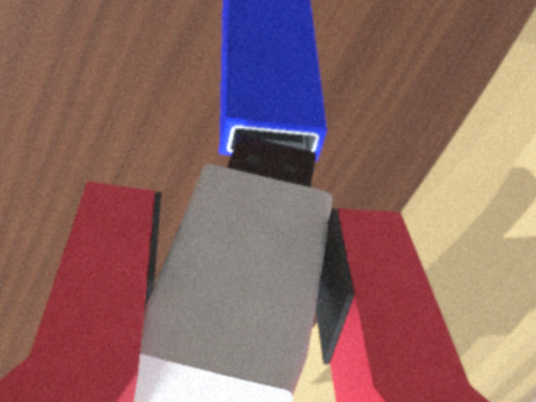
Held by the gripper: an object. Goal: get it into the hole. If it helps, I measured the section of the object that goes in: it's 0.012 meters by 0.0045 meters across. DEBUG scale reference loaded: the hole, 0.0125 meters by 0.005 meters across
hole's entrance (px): (272, 143)
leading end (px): (274, 154)
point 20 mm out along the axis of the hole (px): (277, 245)
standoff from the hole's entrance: 3.3 mm
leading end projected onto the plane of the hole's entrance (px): (274, 138)
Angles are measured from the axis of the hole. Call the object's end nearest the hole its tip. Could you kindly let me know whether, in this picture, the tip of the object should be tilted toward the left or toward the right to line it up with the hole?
The tip should be tilted toward the left.
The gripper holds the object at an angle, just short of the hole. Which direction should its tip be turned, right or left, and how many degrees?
Left, 9 degrees
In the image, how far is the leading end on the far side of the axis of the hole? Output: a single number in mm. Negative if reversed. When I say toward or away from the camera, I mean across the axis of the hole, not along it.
-0.9
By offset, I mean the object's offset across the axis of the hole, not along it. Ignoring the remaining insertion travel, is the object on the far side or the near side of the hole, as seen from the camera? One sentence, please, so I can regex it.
It is on the near side.
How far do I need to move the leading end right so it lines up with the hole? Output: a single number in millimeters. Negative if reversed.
-0.2
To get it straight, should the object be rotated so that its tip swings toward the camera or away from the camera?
Toward the camera
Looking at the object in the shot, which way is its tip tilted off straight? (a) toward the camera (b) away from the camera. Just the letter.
b
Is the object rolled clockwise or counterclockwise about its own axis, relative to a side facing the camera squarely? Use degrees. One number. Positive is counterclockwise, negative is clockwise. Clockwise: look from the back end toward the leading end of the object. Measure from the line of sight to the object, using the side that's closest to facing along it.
0
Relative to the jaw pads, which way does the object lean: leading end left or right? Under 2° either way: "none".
right
